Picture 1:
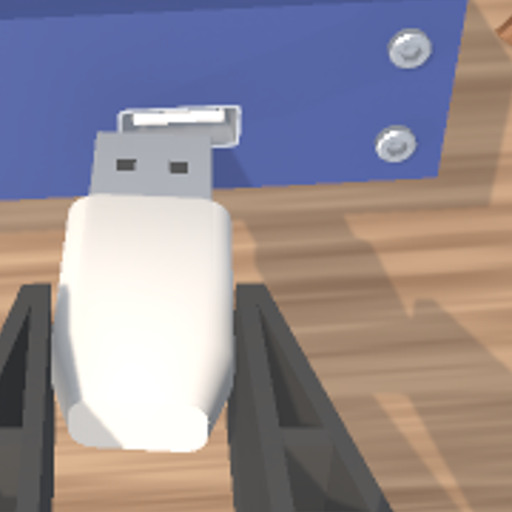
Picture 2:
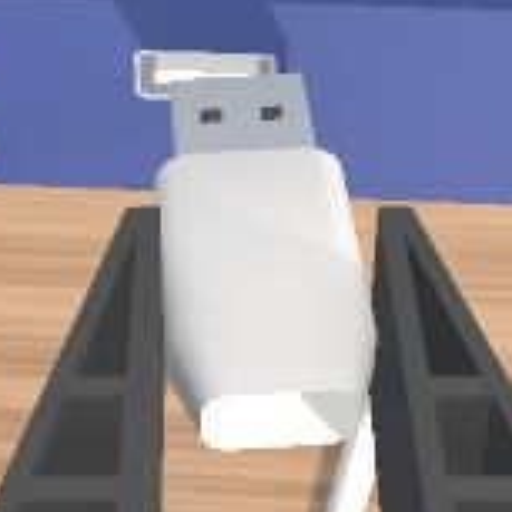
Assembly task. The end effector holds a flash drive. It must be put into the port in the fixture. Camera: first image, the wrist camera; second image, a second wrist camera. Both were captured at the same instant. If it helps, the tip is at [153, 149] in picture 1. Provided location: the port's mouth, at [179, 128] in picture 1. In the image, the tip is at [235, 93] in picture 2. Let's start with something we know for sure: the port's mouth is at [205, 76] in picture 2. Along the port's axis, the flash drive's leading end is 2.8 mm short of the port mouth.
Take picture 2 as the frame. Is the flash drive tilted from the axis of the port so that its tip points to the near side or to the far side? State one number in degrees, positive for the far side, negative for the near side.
1
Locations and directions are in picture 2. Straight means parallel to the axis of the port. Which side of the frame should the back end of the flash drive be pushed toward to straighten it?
Left
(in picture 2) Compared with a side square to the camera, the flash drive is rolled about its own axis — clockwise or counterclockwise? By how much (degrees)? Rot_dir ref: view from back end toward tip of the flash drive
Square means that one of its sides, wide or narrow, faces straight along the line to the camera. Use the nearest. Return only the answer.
clockwise, 6°
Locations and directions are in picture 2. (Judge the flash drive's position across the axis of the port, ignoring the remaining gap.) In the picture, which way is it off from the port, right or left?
right
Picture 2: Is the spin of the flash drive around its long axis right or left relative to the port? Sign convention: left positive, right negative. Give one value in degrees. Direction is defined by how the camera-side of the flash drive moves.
0
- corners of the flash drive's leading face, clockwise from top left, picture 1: [96, 129], [212, 134], [210, 168], [97, 163]
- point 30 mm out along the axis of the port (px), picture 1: [221, 333]
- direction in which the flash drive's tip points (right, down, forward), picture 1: [0.08, -0.56, 0.82]
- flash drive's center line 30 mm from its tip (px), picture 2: [270, 347]
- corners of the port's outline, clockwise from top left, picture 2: [138, 53], [271, 58], [271, 98], [140, 94]
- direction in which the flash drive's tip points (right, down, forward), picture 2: [-0.06, -0.55, 0.83]
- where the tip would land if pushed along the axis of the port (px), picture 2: [237, 74]
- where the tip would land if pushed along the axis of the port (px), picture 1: [151, 133]
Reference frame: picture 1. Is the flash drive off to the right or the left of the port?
It's off to the left.
